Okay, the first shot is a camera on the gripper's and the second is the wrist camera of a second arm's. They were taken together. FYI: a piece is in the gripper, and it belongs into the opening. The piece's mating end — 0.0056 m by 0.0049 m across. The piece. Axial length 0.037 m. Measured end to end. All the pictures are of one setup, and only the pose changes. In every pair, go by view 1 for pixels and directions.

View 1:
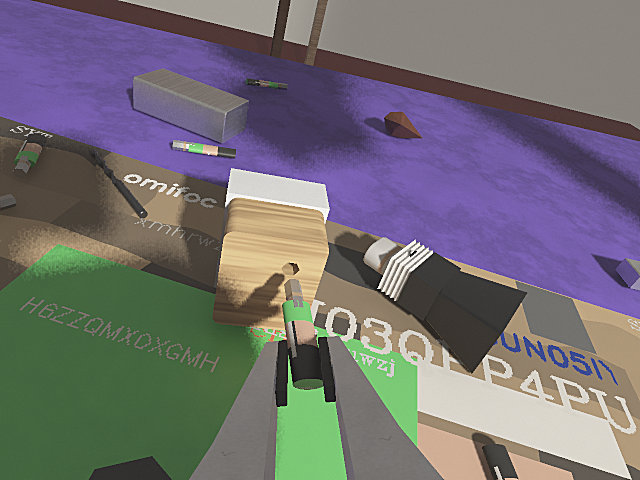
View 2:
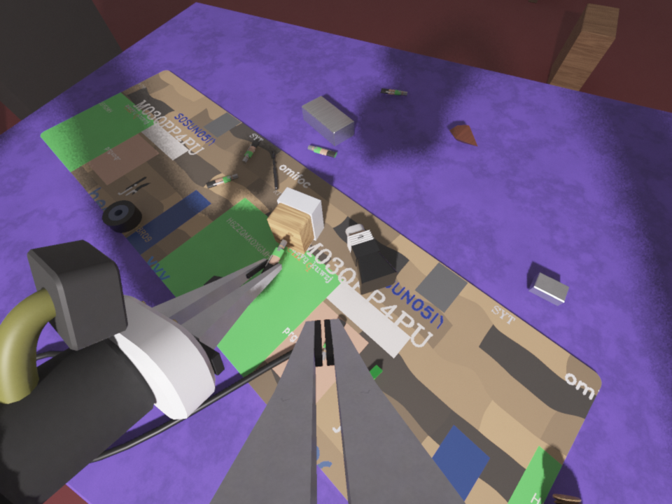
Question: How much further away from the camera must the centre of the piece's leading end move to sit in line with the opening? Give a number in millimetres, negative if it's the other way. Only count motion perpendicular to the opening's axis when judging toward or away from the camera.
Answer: +2
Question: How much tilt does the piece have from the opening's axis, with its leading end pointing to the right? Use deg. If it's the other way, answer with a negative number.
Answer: -5
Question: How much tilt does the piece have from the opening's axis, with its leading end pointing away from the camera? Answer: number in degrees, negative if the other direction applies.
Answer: -1
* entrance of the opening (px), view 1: (290, 269)

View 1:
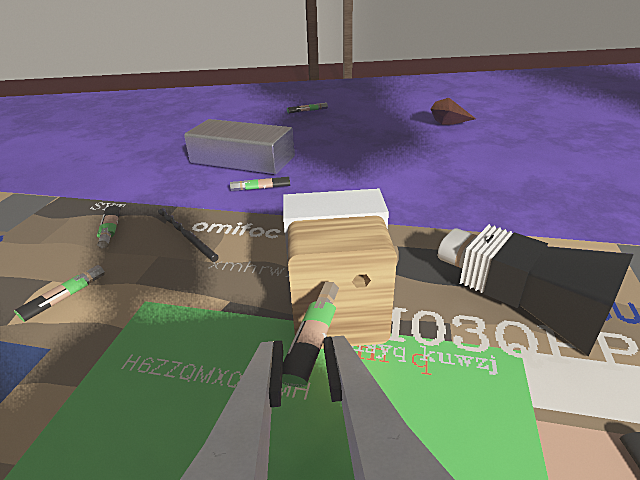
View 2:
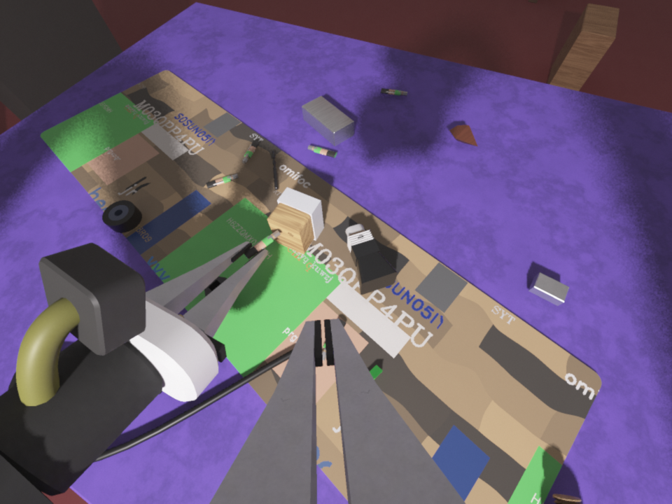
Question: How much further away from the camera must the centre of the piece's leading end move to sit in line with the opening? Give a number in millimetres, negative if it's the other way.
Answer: +3
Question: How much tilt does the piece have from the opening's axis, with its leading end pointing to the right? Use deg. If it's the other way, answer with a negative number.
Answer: +21
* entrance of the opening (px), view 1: (361, 281)

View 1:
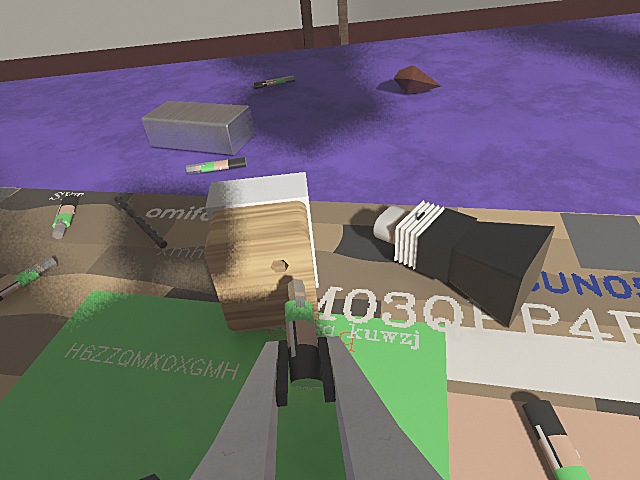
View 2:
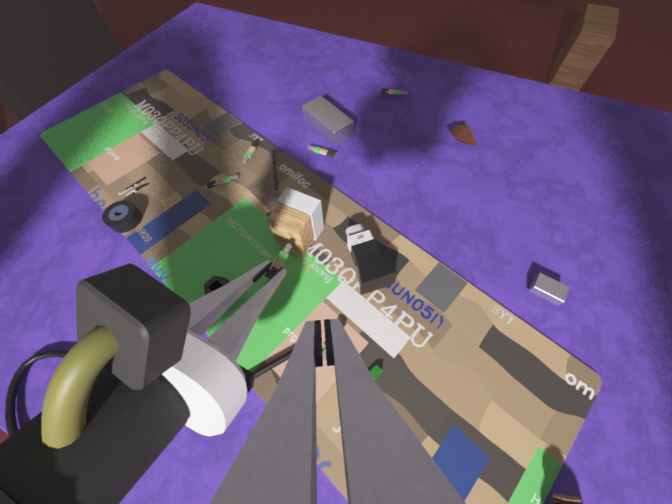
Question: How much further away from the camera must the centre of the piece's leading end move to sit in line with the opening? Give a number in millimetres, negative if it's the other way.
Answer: +1
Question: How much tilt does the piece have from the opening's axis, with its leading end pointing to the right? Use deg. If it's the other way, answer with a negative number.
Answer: -2
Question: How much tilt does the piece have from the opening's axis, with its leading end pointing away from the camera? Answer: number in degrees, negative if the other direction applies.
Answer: 0
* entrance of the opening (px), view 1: (279, 266)

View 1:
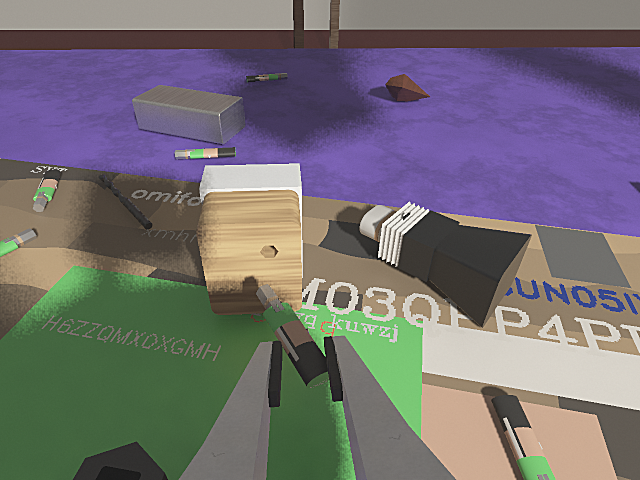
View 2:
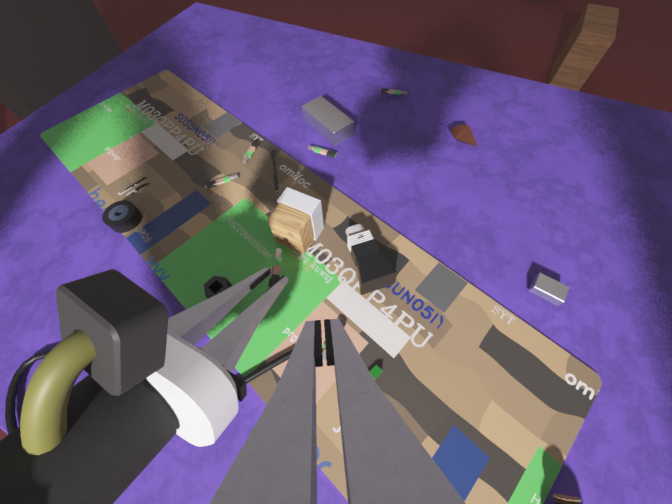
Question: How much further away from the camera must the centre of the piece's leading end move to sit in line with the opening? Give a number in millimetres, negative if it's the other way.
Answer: -1
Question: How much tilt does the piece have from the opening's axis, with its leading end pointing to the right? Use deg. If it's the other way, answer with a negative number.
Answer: -25
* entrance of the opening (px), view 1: (269, 251)

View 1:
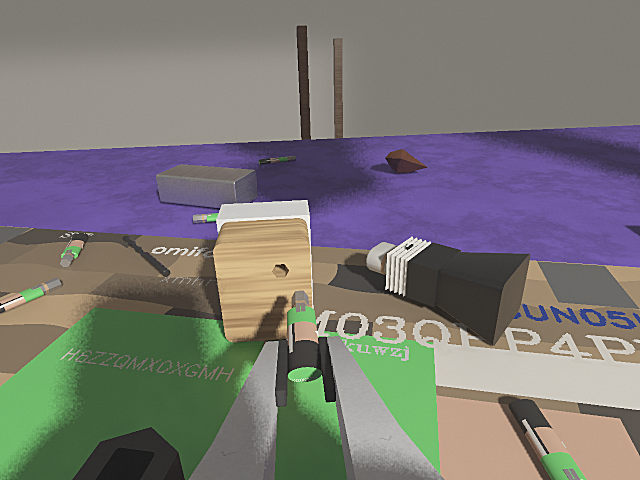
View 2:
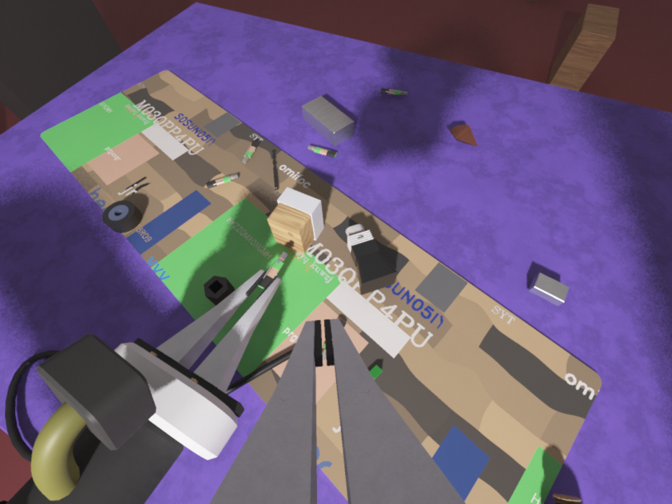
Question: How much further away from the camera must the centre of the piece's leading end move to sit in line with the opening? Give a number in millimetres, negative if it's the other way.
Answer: +1
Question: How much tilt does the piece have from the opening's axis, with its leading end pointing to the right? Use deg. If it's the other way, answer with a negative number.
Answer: 0
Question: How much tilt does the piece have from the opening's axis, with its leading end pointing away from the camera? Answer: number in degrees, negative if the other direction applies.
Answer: 0
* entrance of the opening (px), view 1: (280, 270)
